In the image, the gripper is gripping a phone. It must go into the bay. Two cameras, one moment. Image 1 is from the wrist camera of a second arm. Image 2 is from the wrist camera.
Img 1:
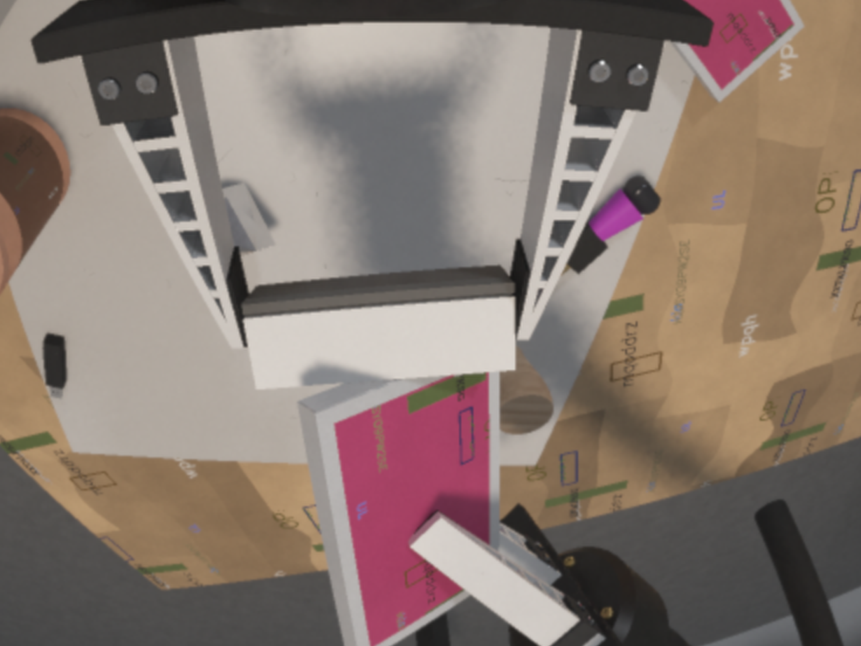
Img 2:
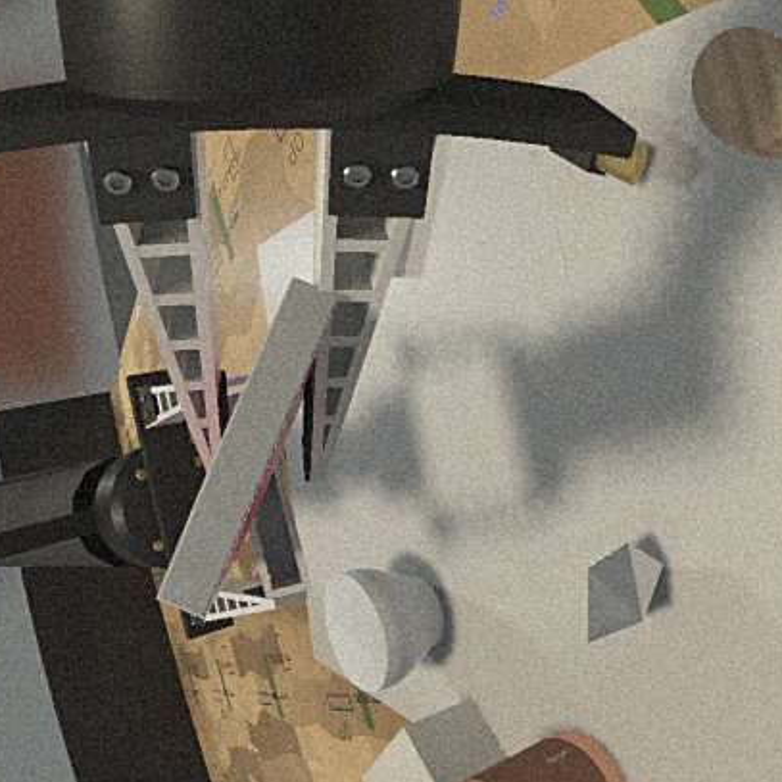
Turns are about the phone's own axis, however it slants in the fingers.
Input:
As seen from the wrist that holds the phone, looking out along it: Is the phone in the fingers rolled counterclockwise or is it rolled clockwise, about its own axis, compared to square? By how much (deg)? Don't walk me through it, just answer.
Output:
24° clockwise
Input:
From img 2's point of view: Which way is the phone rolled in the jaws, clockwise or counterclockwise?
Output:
Clockwise
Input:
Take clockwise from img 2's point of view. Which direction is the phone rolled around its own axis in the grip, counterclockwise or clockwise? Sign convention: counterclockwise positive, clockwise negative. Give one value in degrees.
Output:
-24
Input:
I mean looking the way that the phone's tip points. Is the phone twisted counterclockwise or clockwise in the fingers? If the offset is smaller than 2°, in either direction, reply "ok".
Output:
Clockwise
